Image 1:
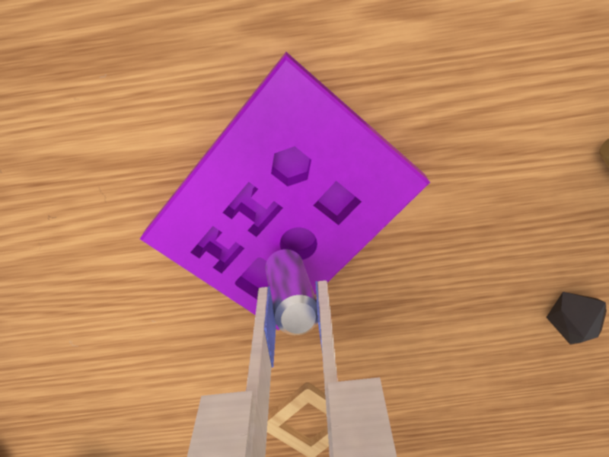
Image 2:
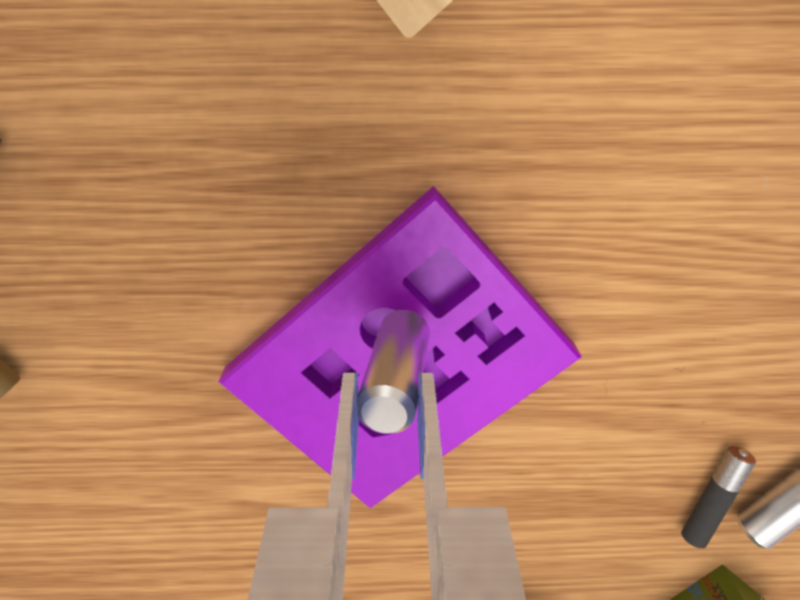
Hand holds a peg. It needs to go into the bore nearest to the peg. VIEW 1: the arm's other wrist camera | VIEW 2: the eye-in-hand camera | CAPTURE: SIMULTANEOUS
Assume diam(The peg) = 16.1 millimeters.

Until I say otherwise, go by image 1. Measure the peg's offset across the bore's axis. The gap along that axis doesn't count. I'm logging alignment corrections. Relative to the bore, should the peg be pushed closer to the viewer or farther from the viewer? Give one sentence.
It should be pushed closer to the viewer.
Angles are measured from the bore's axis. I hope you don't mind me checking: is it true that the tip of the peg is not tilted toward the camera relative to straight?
Yes
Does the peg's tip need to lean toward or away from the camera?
It needs to lean toward the camera.
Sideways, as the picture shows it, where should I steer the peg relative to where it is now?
Further right
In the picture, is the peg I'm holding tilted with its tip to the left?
Yes
